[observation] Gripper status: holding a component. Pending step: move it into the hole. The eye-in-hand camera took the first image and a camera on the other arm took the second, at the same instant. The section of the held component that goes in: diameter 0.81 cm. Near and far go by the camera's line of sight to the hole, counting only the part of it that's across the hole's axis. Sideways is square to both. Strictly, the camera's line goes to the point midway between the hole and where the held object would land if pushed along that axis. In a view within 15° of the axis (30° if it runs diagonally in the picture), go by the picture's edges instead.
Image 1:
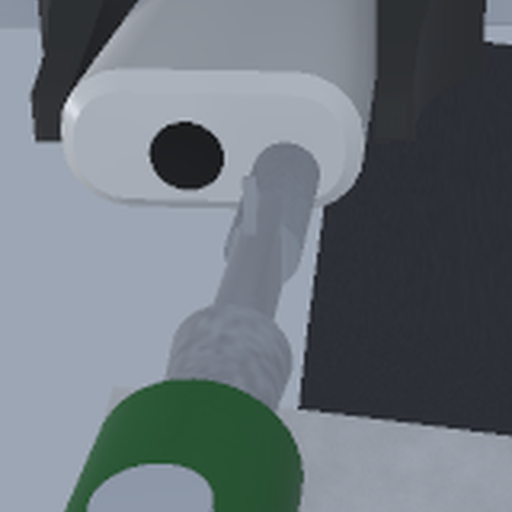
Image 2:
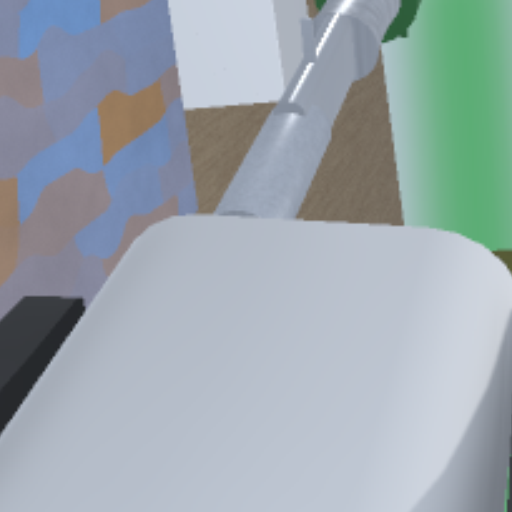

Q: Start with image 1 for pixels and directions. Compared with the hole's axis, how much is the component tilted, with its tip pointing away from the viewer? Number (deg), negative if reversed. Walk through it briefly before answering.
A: If it were straight, the component would be seen about 27° from end-on
It's seen about 25° from end-on
Its rear end leans 27 - 25 = 2° toward the viewer, so its tip points away from the viewer
So: 2
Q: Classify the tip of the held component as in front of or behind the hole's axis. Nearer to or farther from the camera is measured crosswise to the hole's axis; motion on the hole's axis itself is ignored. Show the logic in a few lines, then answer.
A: Image 1: tip at [286, 172], hole at [186, 156]
Image 2: tip at [242, 241], hole at [355, 302]
Let g be the gap along the axis, d the offset away from image 1's camera, and s the offset to the right in image 1
s ≈ 12.2 mm
In image 1 it looks -3.1 mm out along the axis: 0.46 g + 0.88 d - 0.07 s = -3.1
In image 2 it looks 2.0 mm out along the axis: 0.68 g - 0.57 d - 0.46 s = 2.0
Solving: g = 6.3 mm, d = -5.8 mm
So: in front
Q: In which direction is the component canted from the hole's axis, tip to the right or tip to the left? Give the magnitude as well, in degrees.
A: right, 1 degree
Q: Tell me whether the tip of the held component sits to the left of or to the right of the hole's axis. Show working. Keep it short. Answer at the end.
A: Tip at [286, 172], hole at [186, 156]
Gap along the axis ≈ 6.4 mm
Pushed straight in, it lands at [292, 150]
Its miss has a component of 97.5 px to the right
Scale that way ≈ 7.98 px/mm
Offset = 97.5 / 7.98 = 12.2 mm
So: right
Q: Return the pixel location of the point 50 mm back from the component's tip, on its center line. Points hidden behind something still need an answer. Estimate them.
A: [214, 415]
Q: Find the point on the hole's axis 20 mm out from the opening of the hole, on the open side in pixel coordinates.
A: [152, 232]
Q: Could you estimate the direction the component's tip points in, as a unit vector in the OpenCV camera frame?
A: [0.07, -0.31, 0.95]
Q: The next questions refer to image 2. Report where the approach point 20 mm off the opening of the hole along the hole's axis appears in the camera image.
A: [396, 181]
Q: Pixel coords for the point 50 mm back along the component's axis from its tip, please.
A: [354, 19]
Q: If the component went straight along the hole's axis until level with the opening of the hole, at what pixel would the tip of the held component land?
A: [220, 283]
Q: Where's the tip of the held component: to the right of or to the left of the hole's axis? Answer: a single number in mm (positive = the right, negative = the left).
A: -12.8
